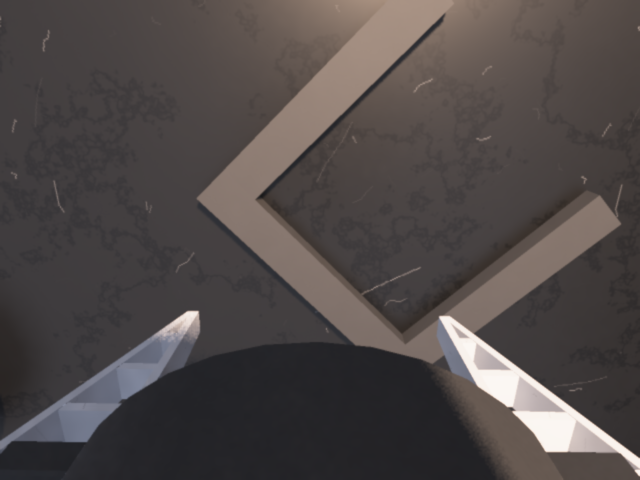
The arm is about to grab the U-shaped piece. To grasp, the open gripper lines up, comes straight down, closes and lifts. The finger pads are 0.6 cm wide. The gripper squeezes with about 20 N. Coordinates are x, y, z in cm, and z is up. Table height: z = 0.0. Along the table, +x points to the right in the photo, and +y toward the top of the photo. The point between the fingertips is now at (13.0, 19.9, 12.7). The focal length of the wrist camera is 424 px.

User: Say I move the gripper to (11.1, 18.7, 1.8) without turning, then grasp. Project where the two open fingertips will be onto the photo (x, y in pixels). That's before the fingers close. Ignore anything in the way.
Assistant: (222, 234) and (347, 236)

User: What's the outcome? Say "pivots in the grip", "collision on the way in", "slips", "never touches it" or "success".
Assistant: never touches it

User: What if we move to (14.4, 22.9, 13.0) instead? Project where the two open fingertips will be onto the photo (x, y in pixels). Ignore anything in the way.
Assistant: (243, 219) and (514, 225)

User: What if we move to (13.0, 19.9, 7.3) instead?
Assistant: (236, 251) and (403, 254)
